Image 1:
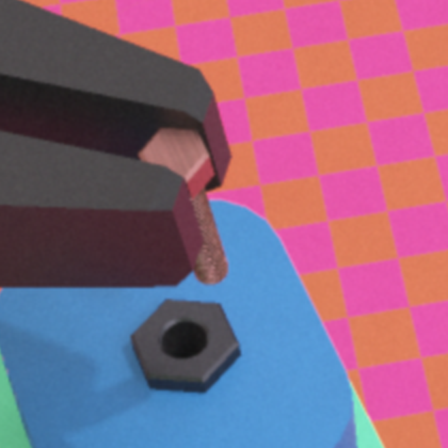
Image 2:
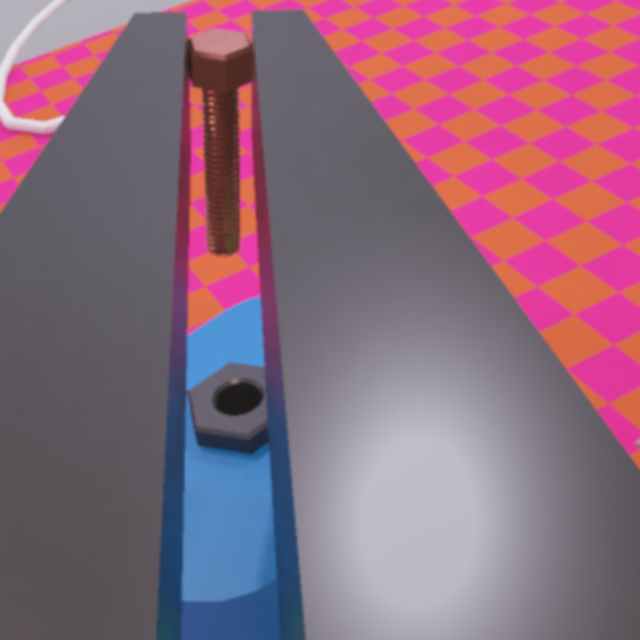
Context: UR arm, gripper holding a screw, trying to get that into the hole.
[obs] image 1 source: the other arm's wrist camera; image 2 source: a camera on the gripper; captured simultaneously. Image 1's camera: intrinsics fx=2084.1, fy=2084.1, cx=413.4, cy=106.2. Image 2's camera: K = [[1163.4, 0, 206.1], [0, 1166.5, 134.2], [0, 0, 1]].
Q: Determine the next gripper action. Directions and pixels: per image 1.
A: Tilt the screw's top 4 degrees right and 8 degrees away from the camera, pivoting on its bottom. Move the screw 4.5 mm left and 3.8 mm away from the camera. Then push it straight in.
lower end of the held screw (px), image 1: [211, 270]
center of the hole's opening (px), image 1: [184, 338]
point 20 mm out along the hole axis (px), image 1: [163, 233]
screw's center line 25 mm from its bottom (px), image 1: [173, 153]
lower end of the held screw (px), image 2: [223, 247]
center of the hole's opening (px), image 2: [238, 396]
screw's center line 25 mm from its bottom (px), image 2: [219, 43]
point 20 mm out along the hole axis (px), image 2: [205, 256]
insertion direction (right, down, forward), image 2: [0.18, 0.85, 0.49]
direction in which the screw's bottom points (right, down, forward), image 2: [0.02, 0.87, 0.50]
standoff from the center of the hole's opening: 16.7 mm
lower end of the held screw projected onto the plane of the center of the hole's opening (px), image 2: [248, 361]
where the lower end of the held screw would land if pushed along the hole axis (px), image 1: [226, 356]
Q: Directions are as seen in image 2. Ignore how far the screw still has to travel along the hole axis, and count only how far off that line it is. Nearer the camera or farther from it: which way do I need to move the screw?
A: Nearer the camera.
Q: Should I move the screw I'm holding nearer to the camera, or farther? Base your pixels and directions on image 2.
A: I should move it nearer.
